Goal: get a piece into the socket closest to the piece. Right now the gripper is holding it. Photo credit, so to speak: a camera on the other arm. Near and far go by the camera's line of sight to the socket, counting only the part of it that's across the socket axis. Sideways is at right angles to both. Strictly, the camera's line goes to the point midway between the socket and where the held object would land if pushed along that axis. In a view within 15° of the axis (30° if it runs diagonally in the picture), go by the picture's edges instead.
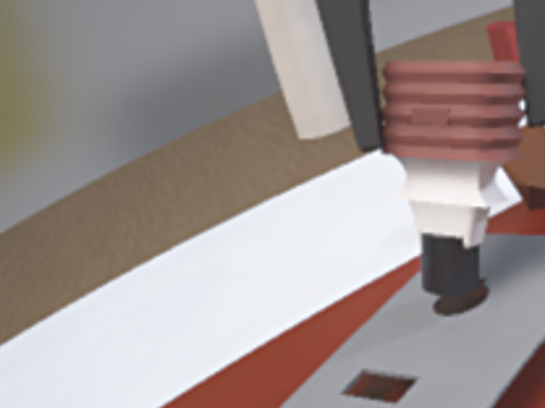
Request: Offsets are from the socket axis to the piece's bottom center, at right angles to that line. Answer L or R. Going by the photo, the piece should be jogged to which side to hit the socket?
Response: R
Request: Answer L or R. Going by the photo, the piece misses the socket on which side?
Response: L
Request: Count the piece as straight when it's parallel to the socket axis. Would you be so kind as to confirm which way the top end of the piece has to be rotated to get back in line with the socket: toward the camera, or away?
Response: Toward
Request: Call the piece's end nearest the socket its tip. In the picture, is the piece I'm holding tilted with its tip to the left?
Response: Yes
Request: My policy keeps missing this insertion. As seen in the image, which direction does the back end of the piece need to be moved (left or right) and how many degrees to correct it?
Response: Left, 18 degrees
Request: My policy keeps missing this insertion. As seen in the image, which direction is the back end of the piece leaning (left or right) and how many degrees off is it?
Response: Right, 18 degrees
